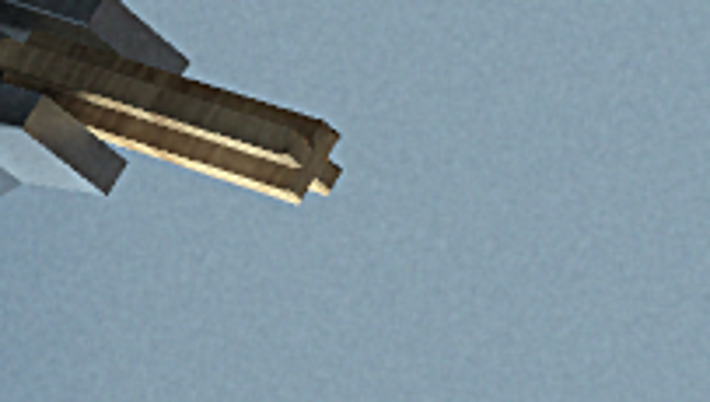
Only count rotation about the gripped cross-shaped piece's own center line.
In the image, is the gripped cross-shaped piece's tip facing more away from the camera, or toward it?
Toward
